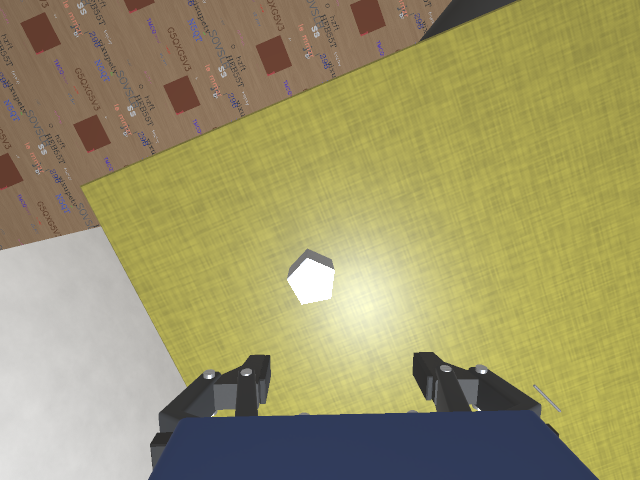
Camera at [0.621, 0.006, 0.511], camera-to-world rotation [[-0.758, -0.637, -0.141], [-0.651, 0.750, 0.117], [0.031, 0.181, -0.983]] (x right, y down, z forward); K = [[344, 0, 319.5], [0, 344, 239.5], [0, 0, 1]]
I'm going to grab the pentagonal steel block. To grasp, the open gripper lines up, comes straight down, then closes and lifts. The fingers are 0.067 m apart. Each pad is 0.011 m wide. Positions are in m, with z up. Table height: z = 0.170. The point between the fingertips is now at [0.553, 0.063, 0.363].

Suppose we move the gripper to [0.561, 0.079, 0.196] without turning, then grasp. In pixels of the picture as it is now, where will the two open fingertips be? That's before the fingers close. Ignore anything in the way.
[272, 277] and [343, 277]

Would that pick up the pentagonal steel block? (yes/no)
yes

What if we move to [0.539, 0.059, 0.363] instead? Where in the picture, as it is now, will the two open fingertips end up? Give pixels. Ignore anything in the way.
[298, 377] and [438, 375]

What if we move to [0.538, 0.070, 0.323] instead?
[290, 353] and [403, 351]

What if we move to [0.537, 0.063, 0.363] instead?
[297, 385] and [436, 382]

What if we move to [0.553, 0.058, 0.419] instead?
[261, 456] and [477, 450]
